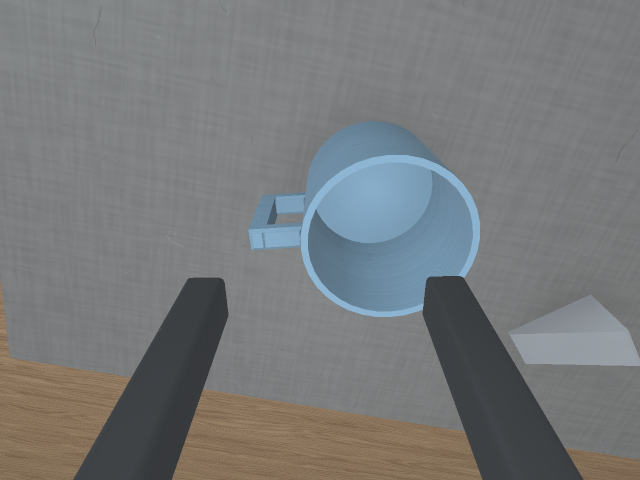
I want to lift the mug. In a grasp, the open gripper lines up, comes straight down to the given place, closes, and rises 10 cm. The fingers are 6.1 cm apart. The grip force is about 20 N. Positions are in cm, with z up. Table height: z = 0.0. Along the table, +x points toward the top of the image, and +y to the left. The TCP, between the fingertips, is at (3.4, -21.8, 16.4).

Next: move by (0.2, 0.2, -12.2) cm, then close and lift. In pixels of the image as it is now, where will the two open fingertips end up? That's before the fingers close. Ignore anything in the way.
(266, 178) and (374, 177)

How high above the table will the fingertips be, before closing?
4.3 cm

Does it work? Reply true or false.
true
